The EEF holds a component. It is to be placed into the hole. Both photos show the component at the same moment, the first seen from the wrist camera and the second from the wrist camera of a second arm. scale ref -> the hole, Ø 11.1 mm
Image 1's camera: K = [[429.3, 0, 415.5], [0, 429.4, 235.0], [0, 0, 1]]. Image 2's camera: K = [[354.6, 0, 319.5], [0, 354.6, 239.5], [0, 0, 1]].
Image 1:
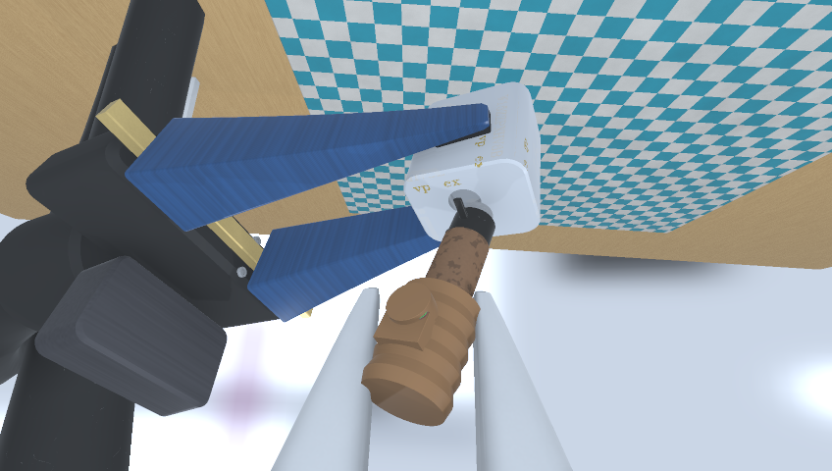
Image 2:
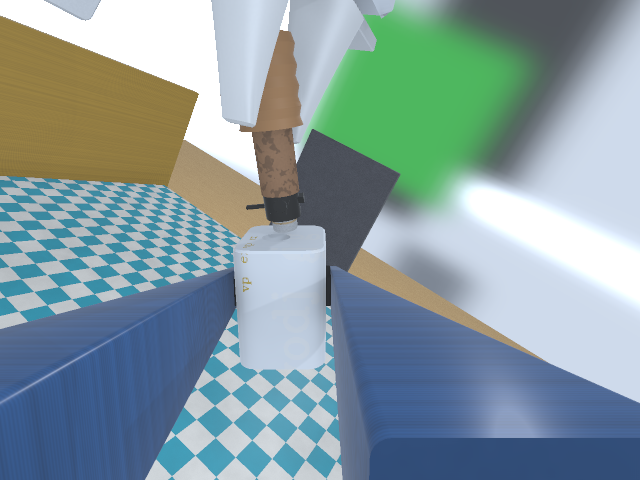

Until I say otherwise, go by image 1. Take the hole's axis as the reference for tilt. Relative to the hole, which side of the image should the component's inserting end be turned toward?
Left
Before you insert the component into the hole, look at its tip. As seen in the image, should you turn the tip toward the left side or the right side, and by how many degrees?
The left side, 10 degrees
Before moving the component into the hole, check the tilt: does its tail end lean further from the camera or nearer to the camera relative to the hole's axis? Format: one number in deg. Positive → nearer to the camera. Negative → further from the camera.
1
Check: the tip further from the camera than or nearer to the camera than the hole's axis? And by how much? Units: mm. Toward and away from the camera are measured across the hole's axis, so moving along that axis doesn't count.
1.5 mm further
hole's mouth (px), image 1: (464, 201)
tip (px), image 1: (478, 212)
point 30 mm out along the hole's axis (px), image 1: (452, 273)
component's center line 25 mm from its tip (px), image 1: (456, 268)
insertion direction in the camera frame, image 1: [0.19, -0.74, 0.64]
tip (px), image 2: (285, 228)
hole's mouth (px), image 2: (276, 237)
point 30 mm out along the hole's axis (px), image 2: (273, 158)
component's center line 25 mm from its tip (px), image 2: (276, 165)
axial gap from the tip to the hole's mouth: 2.7 mm
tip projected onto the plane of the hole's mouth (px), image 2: (285, 234)
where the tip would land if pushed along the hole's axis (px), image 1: (479, 207)
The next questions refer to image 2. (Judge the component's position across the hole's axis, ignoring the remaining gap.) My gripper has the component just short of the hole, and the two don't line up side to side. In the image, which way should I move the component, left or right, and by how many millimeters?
Left, 3.8 mm
